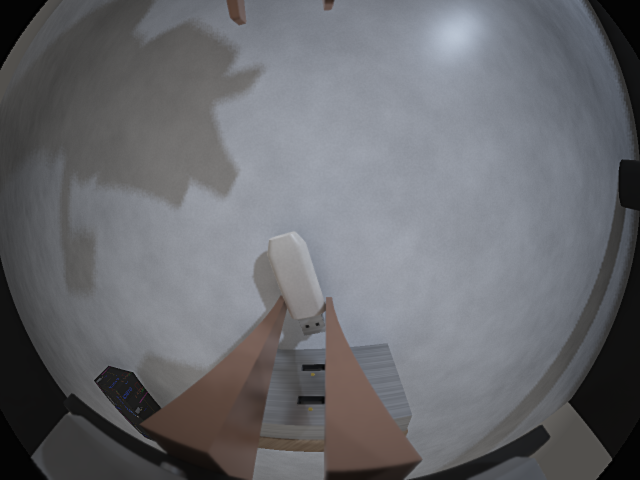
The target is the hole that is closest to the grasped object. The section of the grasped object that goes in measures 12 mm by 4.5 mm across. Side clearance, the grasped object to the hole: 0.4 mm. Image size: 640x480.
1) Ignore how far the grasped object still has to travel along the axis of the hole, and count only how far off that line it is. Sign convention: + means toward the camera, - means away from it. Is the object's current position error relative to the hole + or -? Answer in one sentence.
The error is -.
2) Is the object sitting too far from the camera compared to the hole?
Yes
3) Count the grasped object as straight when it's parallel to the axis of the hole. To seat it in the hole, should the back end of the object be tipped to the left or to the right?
right
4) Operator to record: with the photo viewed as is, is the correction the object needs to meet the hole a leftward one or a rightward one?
Leftward
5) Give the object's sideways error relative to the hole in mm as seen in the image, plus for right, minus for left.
+3.6 mm
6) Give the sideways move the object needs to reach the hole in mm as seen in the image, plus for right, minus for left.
-3.6 mm
